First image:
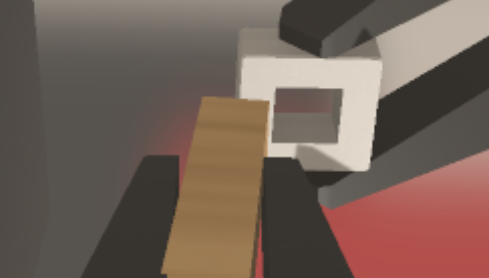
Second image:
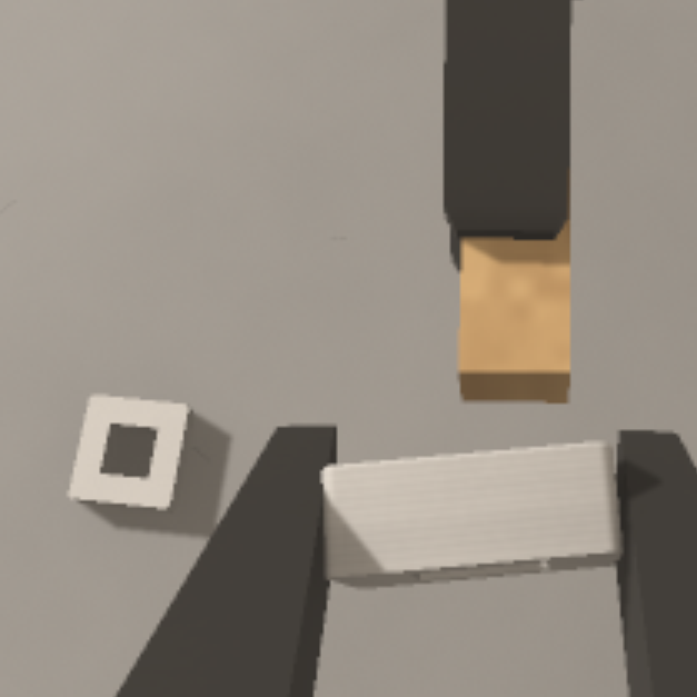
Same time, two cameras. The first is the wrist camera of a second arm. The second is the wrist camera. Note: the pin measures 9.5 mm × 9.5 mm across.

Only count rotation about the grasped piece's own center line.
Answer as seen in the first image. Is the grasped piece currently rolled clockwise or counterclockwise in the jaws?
Clockwise
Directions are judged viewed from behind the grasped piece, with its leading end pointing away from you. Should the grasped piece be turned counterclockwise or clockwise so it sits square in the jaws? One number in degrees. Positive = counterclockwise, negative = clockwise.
-3
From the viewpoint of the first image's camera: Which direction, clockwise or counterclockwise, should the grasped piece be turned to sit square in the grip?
Counterclockwise
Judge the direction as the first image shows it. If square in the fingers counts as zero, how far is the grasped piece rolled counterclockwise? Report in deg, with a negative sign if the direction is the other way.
-3
